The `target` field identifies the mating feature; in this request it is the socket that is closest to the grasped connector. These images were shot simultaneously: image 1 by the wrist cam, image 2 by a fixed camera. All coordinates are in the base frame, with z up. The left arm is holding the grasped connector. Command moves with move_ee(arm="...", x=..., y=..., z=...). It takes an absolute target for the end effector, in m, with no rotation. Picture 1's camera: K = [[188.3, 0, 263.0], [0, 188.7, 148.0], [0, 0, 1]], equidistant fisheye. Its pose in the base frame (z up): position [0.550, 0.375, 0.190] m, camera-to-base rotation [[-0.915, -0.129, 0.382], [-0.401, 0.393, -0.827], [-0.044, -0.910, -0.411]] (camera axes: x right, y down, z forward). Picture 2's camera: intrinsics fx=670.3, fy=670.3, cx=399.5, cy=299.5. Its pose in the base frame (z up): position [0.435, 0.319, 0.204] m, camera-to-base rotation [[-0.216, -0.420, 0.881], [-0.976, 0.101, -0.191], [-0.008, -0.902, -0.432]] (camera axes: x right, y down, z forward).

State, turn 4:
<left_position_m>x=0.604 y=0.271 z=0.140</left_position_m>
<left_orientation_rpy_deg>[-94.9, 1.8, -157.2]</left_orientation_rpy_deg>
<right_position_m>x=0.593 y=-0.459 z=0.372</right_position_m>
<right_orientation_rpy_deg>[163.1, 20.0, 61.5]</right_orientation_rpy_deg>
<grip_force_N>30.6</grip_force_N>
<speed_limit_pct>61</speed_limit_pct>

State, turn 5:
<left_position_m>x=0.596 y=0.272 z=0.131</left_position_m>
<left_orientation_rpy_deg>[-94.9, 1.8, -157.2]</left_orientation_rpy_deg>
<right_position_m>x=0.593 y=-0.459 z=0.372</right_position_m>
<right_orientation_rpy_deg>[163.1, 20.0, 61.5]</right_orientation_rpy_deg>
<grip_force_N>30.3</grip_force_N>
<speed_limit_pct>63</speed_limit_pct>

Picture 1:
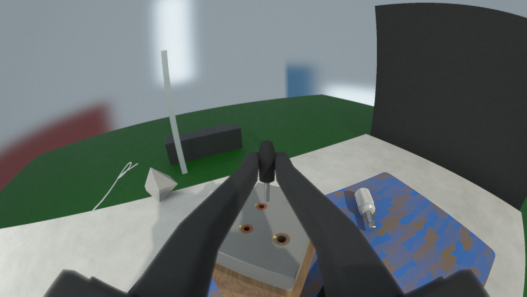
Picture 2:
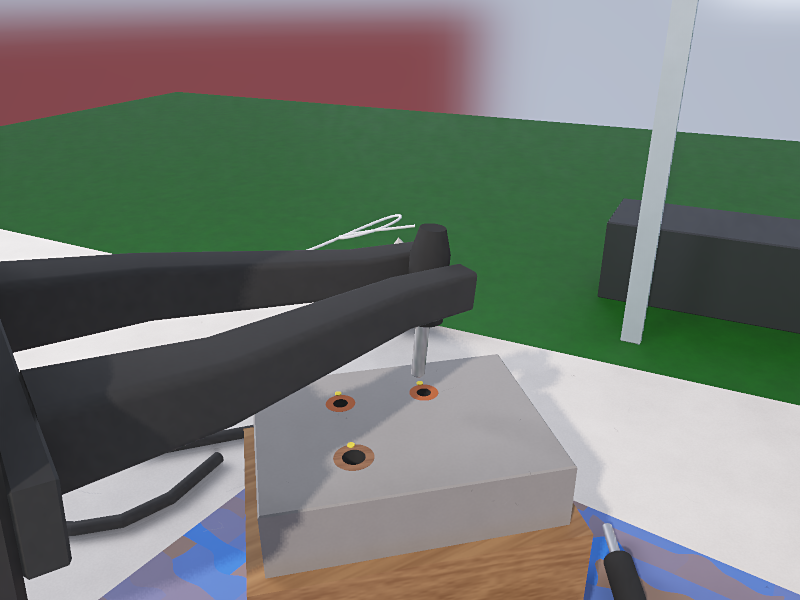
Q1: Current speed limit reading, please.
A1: 63%
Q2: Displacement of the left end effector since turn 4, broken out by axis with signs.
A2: x=-0.008 y=0.001 z=-0.009
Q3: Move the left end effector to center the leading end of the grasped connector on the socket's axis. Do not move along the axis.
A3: move_ee(arm="left", x=0.602, y=0.268, z=0.131)
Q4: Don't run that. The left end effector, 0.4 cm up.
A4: move_ee(arm="left", x=0.596, y=0.272, z=0.135)
